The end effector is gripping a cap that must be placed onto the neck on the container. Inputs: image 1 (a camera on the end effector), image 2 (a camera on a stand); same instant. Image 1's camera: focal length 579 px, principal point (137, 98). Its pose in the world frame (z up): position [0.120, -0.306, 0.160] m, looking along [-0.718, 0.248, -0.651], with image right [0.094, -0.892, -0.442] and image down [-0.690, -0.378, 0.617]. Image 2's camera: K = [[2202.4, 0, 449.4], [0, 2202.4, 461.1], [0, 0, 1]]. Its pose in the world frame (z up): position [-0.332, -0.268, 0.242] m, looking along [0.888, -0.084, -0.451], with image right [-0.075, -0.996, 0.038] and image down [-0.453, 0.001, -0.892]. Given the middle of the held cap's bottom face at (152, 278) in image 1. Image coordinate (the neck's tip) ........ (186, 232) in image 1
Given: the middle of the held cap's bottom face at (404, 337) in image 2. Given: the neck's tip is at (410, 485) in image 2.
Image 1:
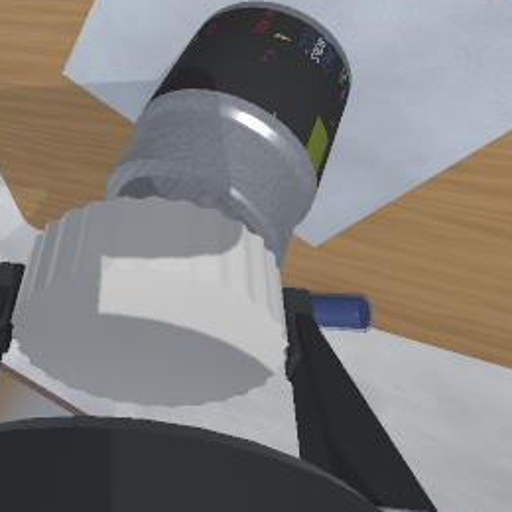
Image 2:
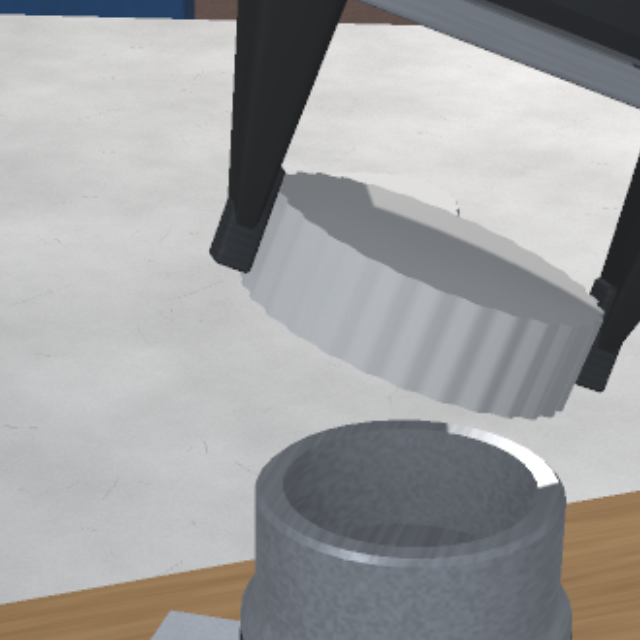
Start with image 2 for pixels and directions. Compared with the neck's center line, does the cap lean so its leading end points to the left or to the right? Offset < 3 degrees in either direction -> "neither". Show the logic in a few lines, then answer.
Leading end at (404, 337)
10 mm back along its center line: (427, 282)
If it were straight, that would be at (406, 280)
The difference has a component of 21.4 px to the right
At about 6.19 px/mm, that's 21.4 / 6.19 = 3.5 mm
Its rear end leans asin(3.5 / 10) = 20° that way, so its leading end points to the left
So: left
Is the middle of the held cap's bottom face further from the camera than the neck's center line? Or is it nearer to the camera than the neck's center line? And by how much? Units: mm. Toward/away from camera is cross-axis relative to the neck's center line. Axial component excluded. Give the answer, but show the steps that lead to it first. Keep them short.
Image 2: leading end at (404, 337), neck at (410, 485)
Image 1: leading end at (152, 278), neck at (186, 232)
Let g be the gap along the axis, d the offset away from image 2's camera, and s the offset to the right in image 2
s ≈ -1.9 mm
In image 2 it looks 24.1 mm out along the axis: 0.89 g + 0.46 d = 24.1
In image 1 it looks 12.8 mm out along the axis: 0.85 g - 0.53 d - 0.01 s = 12.8
Solving: g = 21.6 mm, d = 10.6 mm
So: further, 10.6 mm
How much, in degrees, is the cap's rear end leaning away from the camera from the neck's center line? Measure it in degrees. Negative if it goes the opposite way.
8
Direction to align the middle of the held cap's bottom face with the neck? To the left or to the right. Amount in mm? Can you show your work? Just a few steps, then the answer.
Leading end at (404, 337), neck at (410, 485)
Gap along the axis ≈ 21.7 mm
Pushed straight on, it lands at (400, 455)
Its miss has a component of 11.2 px to the left
Scale that way ≈ 6.04 px/mm
Offset = 11.2 / 6.04 = 1.9 mm
So: right, 1.9 mm
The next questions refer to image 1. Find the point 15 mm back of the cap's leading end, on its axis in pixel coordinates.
(147, 341)
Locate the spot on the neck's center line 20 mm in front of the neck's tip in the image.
(154, 295)
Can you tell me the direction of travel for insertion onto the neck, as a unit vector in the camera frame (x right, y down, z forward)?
[0.44, -0.62, 0.65]
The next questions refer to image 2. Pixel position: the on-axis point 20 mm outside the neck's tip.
(414, 373)
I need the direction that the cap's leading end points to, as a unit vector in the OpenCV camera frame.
[-0.38, 0.87, 0.30]
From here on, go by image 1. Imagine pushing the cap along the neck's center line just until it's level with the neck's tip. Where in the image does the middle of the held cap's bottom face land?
(188, 208)
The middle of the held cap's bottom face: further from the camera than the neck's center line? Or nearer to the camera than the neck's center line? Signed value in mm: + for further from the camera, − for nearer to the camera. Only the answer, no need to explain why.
-10.5
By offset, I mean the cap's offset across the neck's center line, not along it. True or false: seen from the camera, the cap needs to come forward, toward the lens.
False
